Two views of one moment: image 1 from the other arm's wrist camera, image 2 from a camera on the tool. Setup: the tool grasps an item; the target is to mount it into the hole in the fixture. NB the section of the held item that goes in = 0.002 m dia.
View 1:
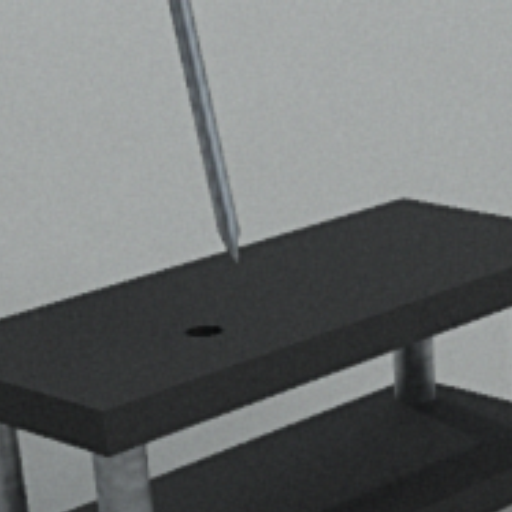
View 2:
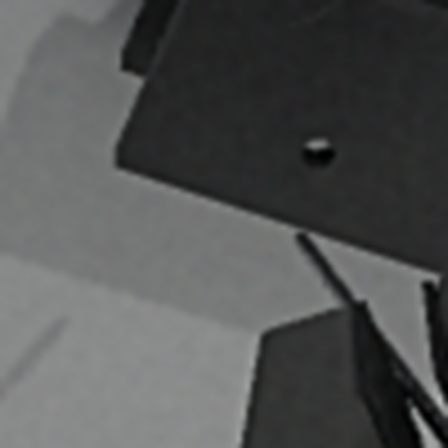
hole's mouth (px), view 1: (204, 331)
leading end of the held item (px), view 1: (235, 262)
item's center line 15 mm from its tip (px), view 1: (200, 100)
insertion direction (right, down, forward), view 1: [0.03, 0.90, 0.44]
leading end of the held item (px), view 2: (295, 232)
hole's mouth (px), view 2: (318, 154)
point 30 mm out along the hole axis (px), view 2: (331, 307)
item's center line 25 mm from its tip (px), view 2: (354, 311)
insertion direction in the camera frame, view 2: [-0.02, -0.56, 0.83]
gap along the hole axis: 7.8 mm
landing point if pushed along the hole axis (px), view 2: (293, 195)
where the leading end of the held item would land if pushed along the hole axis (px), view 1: (243, 343)

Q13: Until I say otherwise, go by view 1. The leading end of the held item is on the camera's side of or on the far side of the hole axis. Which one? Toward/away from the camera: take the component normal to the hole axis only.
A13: camera's side

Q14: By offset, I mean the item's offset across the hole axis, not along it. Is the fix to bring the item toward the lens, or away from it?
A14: Away from the lens, 5.0 mm.

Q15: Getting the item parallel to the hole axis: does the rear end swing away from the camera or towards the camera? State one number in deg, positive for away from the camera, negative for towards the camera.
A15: -17

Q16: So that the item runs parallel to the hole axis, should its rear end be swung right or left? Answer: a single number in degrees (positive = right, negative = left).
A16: 7

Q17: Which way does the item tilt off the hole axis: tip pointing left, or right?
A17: right

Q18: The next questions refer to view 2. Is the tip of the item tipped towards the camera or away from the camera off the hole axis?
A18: away

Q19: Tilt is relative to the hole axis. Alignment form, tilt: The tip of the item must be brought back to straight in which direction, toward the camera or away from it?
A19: The tip must be brought back 13° toward the camera.

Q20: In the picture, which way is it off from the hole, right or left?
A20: left

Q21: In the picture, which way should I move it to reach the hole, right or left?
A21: right
